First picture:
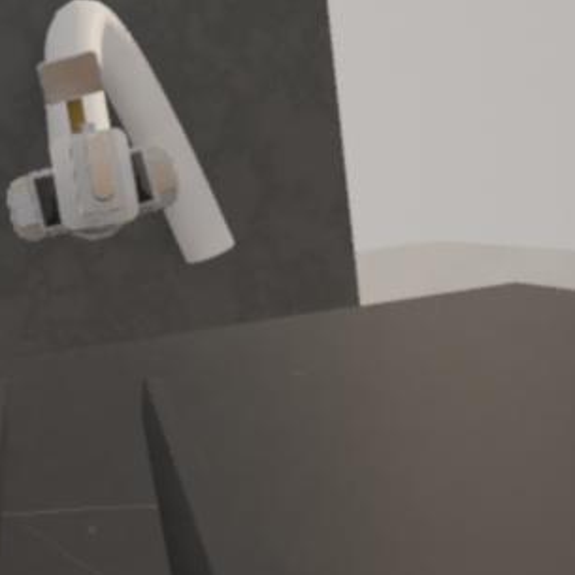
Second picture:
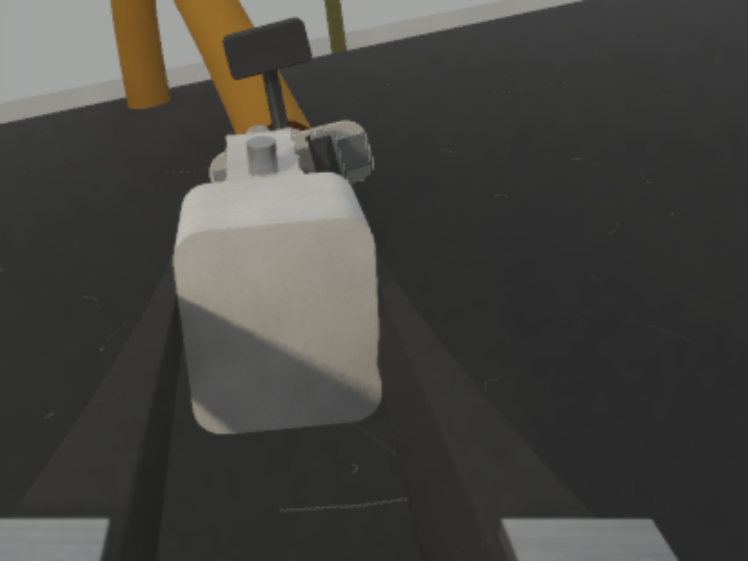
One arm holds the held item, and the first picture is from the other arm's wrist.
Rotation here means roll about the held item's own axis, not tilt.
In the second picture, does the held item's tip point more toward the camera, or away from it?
Away
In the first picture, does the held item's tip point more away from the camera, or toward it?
Toward
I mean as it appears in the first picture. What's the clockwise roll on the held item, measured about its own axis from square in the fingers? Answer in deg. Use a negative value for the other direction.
5.2
